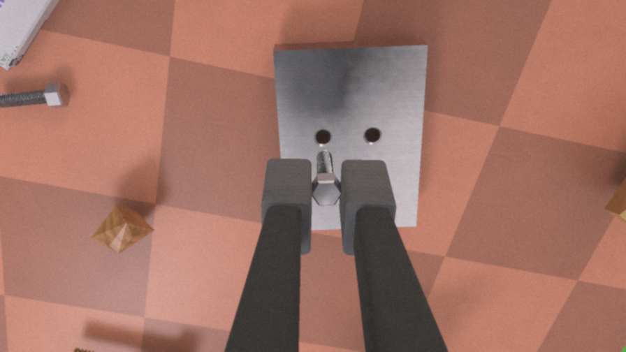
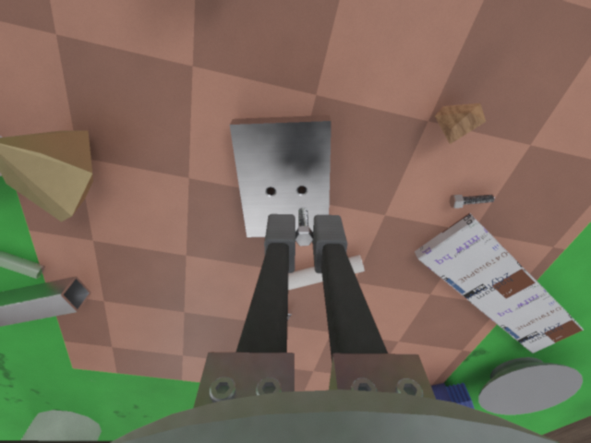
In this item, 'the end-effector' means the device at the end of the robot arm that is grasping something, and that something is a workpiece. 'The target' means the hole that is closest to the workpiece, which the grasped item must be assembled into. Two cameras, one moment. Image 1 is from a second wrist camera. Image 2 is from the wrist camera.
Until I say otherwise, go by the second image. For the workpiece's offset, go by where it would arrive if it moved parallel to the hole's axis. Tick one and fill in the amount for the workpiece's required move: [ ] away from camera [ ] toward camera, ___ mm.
Toward camera, 1 mm
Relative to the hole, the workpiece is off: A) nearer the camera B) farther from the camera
B
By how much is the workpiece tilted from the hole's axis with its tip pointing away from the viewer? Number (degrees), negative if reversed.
0.0
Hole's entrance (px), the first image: [323, 137]
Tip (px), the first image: [324, 156]
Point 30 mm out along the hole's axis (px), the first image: [326, 191]
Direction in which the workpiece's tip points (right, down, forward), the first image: [-0.01, -0.46, 0.89]
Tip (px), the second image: [302, 211]
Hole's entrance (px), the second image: [301, 190]
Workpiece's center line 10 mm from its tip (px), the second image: [303, 225]
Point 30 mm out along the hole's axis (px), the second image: [303, 231]
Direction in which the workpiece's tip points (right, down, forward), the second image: [0.00, -0.57, 0.82]
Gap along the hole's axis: 15 mm
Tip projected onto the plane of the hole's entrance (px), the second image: [302, 193]
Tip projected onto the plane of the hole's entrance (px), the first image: [322, 133]
